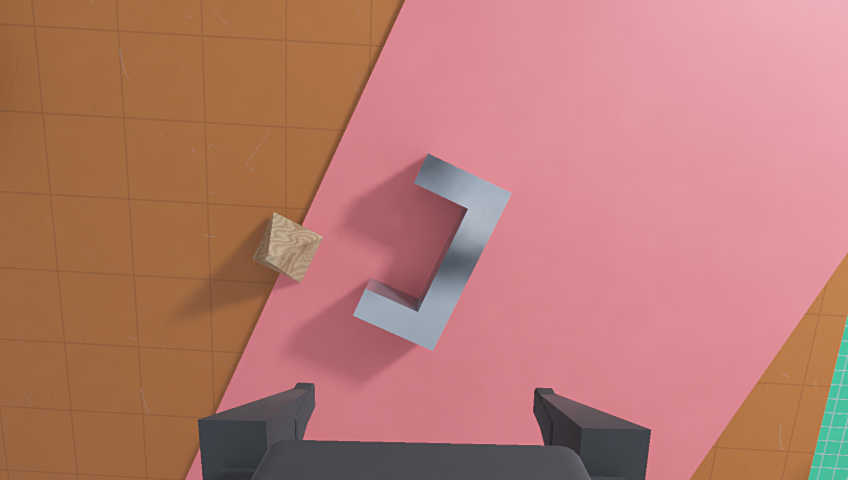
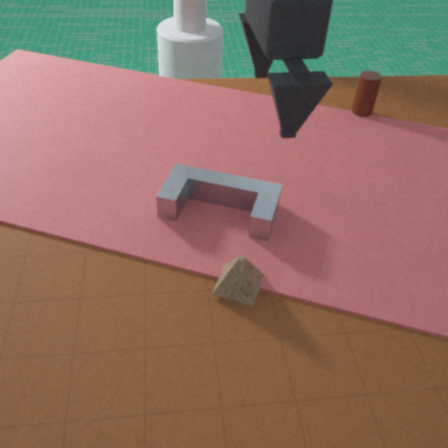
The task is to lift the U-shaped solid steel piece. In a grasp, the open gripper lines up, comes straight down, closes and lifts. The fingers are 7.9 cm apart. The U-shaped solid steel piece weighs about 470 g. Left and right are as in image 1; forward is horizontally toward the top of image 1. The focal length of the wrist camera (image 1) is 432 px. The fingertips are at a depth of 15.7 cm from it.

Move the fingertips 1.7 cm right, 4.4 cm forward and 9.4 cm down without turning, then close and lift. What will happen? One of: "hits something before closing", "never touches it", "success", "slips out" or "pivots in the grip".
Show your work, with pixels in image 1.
Open fingertips: (385, 233) and (526, 236)
Their height above the table: 0.8 cm
Way in: clear.
The fingers overlap it by 1.5 cm from their tips.
Width at the pads: 2.2 cm
Once gripped, the pads press on it head-on.
Weight: about 470 g
Center of mass: (440, 256), 1.8 cm horizontally from the middle of where it's gripped
The pads can hold that.
Answer: success

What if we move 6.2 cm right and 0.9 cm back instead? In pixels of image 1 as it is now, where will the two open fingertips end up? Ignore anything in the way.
(487, 418) and (704, 423)

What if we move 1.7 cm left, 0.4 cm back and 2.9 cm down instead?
(293, 368) and (476, 372)
